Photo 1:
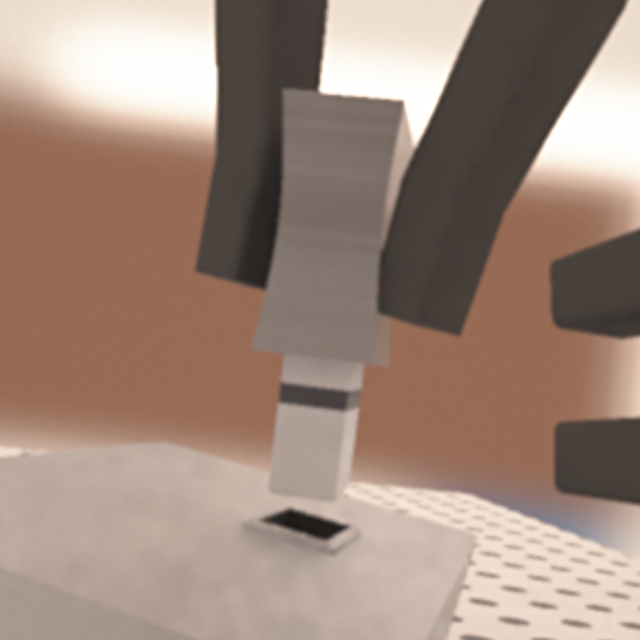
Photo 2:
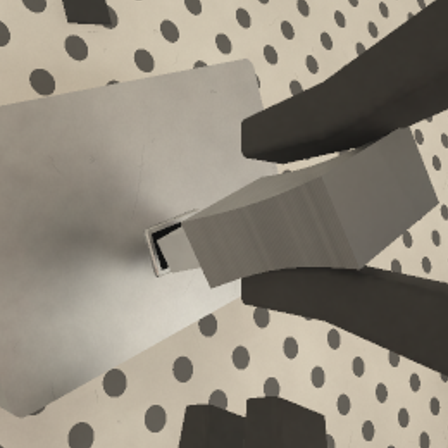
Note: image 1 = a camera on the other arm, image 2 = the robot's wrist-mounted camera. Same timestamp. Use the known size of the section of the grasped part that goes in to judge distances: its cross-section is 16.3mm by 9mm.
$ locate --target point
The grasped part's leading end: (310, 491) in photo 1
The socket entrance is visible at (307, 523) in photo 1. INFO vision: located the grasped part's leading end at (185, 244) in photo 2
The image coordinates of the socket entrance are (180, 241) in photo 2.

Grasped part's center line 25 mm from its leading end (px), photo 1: (332, 312)
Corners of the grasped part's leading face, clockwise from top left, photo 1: (269, 493), (289, 480), (346, 488), (333, 502)
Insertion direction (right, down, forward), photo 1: [-0.25, 0.96, 0.15]
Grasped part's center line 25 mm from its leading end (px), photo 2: (259, 224)
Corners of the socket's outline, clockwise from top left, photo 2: (151, 233), (197, 214), (207, 249), (161, 270)
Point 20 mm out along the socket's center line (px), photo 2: (238, 237)
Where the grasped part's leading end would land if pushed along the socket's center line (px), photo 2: (172, 245)
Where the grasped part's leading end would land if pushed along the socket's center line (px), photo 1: (300, 525)

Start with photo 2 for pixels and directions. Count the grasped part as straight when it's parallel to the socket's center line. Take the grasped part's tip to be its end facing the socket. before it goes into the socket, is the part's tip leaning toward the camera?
no

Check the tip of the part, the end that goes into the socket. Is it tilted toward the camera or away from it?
Away from it

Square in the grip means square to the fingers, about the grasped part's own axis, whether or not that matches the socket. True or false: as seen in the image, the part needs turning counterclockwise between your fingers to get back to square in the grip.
False

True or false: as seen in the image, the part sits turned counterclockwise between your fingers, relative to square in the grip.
True

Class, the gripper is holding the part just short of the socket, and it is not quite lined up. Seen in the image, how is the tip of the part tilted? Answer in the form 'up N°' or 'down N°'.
down 7°

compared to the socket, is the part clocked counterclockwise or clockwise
counterclockwise

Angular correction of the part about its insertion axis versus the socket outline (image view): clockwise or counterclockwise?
clockwise

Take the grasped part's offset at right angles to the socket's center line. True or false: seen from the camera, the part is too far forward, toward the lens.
True

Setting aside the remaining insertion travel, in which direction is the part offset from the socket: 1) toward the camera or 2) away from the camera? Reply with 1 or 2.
1
